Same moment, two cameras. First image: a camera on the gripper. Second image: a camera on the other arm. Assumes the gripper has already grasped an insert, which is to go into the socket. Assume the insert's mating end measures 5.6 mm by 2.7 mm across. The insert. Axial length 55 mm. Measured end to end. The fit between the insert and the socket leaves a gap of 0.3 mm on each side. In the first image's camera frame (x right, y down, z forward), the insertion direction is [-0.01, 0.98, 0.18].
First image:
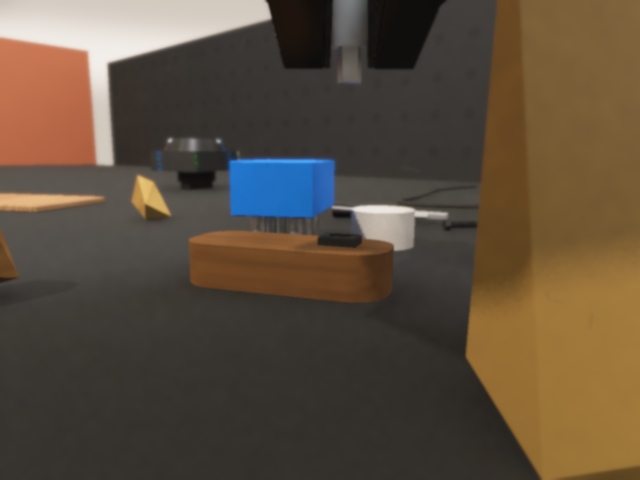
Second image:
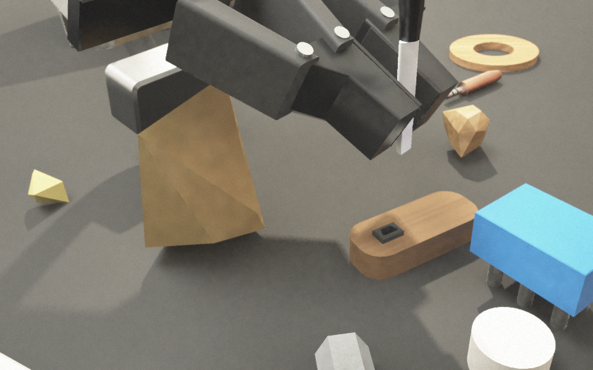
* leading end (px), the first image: (349, 82)
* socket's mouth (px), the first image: (340, 235)
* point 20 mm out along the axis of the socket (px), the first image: (341, 148)
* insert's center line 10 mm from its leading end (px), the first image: (349, 37)
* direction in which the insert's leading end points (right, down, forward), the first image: [0.01, 0.98, 0.18]
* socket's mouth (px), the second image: (388, 229)
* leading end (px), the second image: (402, 150)
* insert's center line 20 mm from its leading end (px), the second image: (406, 89)
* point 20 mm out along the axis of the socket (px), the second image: (389, 182)
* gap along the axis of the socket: 35.2 mm
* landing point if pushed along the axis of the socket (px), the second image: (398, 239)
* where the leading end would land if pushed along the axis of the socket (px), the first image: (346, 231)
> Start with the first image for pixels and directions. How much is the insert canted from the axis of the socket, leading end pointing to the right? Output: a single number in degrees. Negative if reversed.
1
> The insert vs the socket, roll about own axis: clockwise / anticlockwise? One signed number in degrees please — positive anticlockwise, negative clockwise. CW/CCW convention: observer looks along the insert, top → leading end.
18
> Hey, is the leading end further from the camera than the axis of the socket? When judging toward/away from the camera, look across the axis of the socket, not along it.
yes
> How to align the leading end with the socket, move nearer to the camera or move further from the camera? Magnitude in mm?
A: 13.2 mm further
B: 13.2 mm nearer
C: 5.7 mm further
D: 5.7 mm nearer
D
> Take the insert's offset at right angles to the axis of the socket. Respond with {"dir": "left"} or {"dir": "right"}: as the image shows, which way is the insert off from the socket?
{"dir": "right"}
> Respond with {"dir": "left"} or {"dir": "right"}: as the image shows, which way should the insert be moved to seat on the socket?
{"dir": "left"}
